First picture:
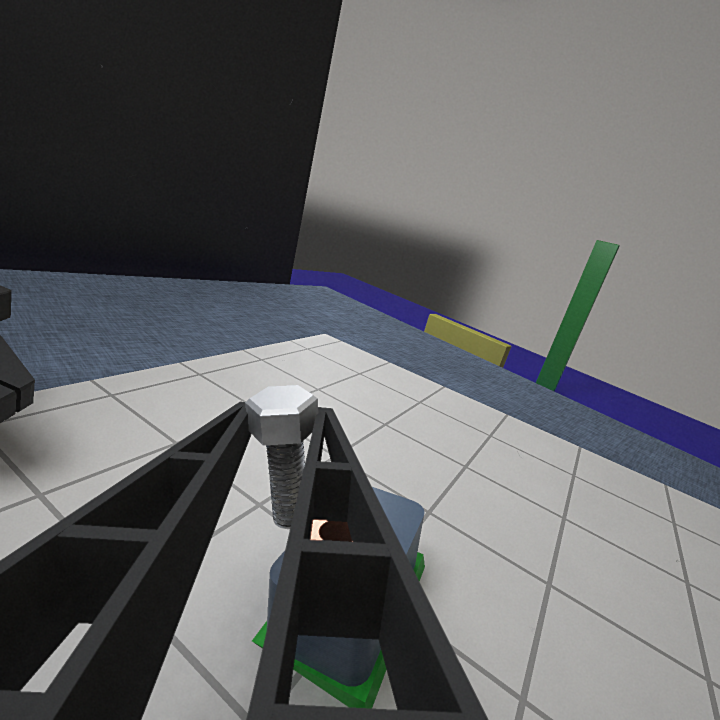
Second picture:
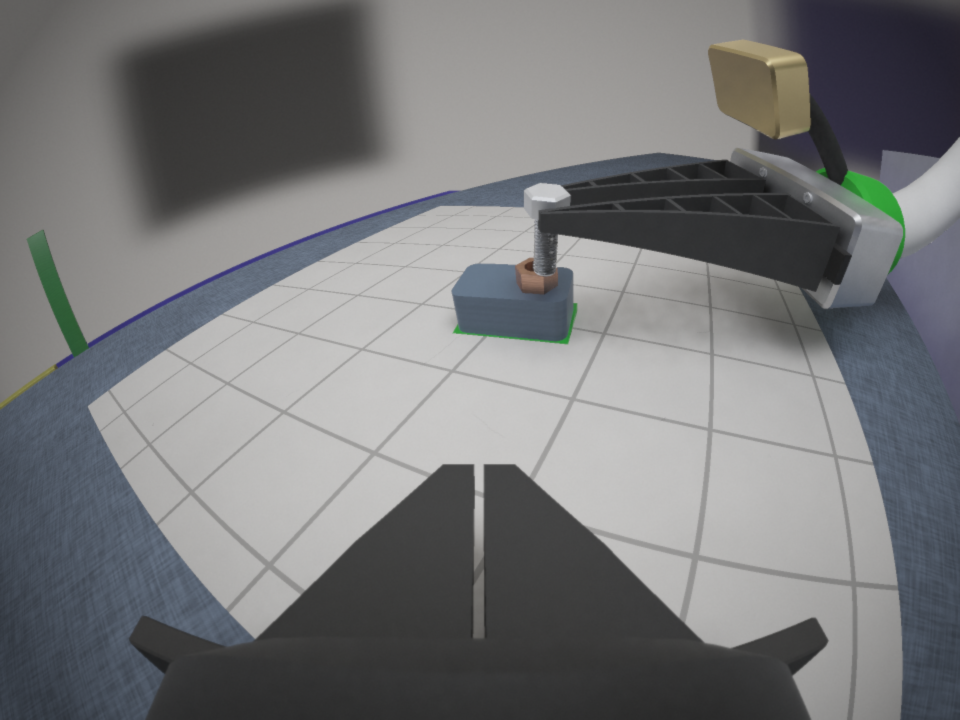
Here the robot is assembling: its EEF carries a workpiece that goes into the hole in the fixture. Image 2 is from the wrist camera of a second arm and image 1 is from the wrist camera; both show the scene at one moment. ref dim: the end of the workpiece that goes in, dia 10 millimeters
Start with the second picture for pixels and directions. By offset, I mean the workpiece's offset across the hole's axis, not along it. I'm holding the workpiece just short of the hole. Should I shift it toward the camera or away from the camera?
I should shift it away from the camera.

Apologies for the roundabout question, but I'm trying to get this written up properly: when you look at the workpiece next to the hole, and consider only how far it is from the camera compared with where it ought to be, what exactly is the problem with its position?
It's too close to the camera

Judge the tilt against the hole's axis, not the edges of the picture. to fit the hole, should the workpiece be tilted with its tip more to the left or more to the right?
right

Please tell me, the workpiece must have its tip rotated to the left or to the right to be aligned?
To the right.

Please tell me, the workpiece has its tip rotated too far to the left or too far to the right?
Too far to the left.

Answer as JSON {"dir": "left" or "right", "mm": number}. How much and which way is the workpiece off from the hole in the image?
{"dir": "right", "mm": 3.9}

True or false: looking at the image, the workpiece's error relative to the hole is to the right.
True

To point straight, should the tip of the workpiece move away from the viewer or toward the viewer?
toward

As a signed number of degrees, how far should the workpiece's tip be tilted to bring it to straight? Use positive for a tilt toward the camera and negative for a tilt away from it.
+5.7°

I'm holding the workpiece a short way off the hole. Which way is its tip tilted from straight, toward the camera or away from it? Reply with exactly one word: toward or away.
away
